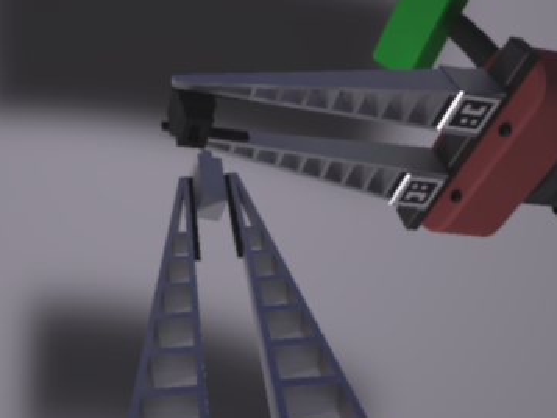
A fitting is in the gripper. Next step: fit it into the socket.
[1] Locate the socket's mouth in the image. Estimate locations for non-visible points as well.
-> x=195, y=134
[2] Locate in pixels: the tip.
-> x=203, y=157
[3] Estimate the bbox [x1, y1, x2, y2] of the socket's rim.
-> [186, 124, 204, 143]
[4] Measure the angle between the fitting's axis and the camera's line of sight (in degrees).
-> 38°
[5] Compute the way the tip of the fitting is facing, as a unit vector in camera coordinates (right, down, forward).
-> [-0.03, -0.58, 0.81]
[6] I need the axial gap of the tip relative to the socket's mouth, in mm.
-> 8 mm
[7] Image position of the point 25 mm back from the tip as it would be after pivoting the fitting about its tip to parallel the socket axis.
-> x=213, y=212
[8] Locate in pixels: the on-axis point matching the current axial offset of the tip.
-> x=198, y=149
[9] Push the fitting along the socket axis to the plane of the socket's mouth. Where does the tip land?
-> x=200, y=141
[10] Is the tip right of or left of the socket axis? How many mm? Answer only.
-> Right, 1 mm
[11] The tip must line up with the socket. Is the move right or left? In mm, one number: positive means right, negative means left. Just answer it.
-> -1
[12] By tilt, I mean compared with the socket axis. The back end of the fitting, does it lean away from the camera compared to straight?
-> No
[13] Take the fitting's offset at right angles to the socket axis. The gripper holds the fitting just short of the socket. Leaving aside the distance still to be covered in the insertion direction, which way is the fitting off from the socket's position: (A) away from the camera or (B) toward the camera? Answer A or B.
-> A
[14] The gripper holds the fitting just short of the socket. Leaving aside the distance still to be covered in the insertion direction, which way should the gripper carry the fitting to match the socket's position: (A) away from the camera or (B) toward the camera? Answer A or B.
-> B
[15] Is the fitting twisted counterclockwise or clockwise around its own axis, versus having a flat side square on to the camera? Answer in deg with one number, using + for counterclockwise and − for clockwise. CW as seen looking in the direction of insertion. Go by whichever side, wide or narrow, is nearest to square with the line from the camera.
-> -25
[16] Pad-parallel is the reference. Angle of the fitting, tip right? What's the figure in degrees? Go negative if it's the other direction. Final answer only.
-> -1
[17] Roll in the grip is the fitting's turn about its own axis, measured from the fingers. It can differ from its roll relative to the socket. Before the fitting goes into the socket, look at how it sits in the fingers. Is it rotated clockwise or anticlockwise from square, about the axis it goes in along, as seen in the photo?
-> It's rotated clockwise from square.
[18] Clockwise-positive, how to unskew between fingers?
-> -21°
